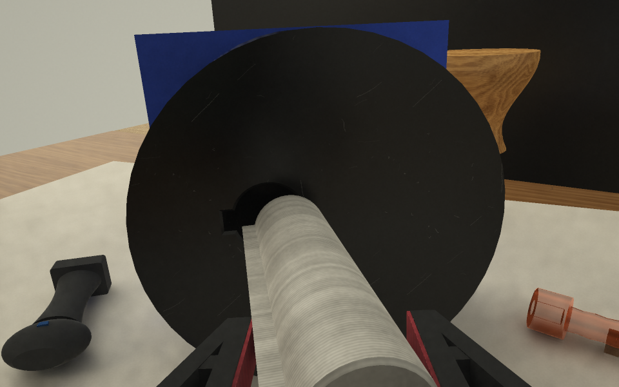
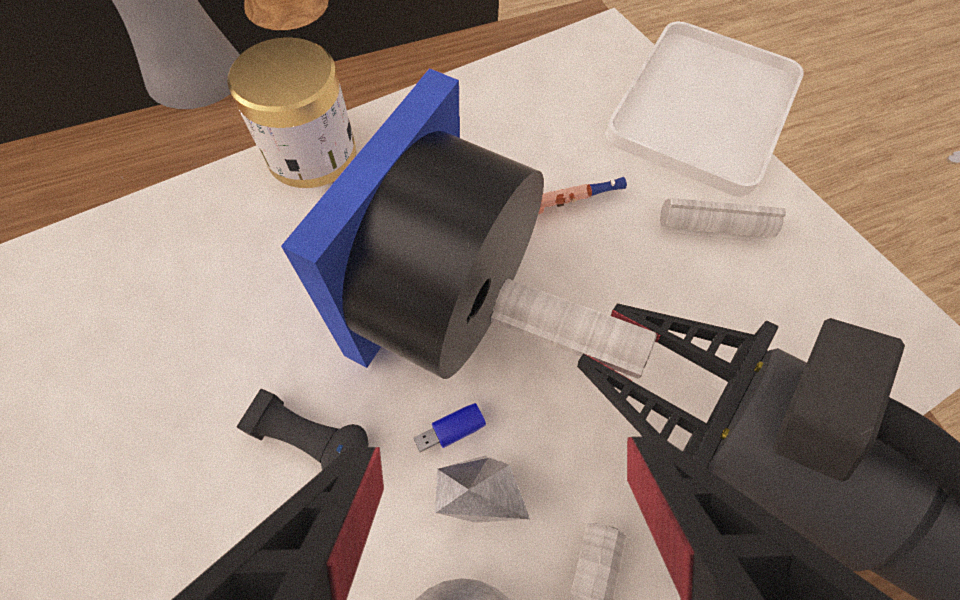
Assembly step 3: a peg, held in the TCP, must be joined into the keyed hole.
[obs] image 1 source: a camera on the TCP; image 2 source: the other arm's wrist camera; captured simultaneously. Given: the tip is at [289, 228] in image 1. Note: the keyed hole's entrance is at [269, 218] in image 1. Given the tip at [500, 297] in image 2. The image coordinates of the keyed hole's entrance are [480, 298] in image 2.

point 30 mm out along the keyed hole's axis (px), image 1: [274, 268]
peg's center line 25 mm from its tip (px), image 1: [304, 265]
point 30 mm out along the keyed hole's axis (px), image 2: [536, 325]
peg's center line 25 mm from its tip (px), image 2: [548, 315]
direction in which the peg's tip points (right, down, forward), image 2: [-0.91, -0.35, 0.24]
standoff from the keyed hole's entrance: 8.2 mm
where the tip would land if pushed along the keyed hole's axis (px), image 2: [485, 290]
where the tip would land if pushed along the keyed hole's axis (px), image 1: [287, 217]

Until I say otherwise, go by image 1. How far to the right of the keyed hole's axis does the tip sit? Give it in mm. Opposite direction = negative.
5.2

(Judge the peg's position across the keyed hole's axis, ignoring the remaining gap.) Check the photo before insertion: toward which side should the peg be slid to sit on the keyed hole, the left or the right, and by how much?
The left, 5.2 mm

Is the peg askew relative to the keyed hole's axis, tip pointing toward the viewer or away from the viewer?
away

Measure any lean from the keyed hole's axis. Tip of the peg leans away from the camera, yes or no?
Yes

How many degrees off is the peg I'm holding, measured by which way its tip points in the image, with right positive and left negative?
-4°

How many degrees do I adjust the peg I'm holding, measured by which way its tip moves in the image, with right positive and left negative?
4°
